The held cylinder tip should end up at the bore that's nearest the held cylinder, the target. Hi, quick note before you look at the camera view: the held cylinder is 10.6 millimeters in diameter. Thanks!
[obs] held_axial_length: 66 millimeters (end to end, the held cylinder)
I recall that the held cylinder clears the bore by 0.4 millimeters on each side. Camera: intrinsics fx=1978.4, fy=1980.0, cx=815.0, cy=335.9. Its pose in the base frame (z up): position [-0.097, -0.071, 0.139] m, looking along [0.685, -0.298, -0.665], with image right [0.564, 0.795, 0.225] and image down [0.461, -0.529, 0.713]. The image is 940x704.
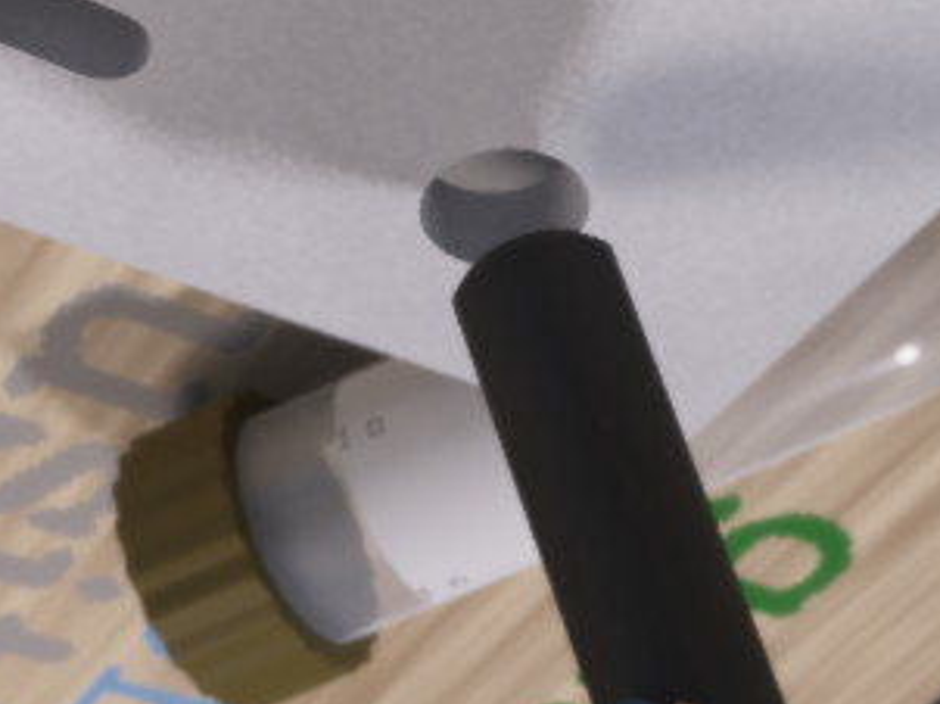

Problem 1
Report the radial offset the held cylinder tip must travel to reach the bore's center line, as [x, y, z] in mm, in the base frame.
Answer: [2.5, -3.1, -0.3]
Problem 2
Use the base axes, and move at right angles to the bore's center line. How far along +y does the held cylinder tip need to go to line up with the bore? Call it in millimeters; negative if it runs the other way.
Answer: -3.1
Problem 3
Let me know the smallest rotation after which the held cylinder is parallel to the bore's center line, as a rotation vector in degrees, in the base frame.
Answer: [-1, -22, -1]
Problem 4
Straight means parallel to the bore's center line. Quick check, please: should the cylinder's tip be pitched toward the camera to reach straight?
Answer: No
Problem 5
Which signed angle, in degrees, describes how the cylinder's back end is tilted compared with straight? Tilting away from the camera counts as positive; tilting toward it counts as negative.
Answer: +18°
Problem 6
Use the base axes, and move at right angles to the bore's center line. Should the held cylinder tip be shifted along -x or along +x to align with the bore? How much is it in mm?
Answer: 2.5 mm +x
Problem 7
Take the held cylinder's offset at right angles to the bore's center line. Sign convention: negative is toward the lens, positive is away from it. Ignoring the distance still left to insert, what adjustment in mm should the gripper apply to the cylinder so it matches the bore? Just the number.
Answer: 3.9
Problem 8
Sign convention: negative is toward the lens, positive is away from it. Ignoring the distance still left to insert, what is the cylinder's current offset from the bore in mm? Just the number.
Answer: -3.9
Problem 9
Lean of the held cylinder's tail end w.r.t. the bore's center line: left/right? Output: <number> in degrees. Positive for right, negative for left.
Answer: +12
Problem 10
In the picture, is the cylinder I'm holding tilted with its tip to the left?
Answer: Yes
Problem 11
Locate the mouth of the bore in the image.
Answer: (505, 209)
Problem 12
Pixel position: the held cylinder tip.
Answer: (527, 261)
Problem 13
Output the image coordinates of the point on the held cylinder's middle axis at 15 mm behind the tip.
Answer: (605, 475)
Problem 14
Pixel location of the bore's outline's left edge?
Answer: (419, 218)
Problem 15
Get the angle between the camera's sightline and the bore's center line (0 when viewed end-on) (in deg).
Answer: 46
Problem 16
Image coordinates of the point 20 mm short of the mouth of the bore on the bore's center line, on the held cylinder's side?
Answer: (532, 445)
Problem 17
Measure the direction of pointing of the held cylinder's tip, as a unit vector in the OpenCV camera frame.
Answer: [-0.36, -0.88, 0.32]
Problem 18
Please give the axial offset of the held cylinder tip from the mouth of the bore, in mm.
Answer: 8.5
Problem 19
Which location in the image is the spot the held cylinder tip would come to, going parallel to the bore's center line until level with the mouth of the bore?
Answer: (515, 166)
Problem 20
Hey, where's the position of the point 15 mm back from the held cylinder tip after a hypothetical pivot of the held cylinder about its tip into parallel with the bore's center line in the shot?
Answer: (550, 449)
